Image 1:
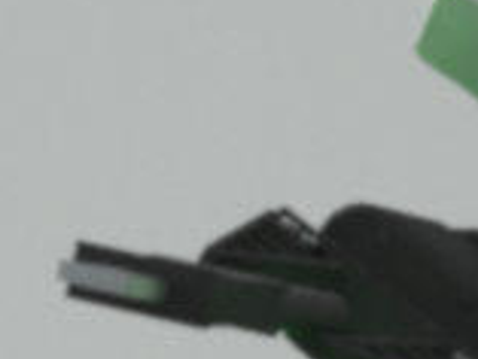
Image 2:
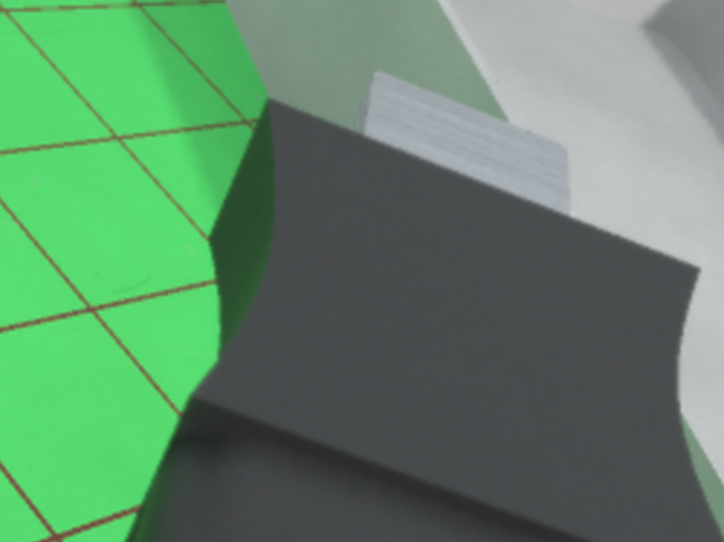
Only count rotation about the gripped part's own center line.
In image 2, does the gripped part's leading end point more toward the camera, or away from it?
Away

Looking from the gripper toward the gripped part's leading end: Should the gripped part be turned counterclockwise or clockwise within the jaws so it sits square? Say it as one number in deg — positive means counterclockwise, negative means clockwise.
24
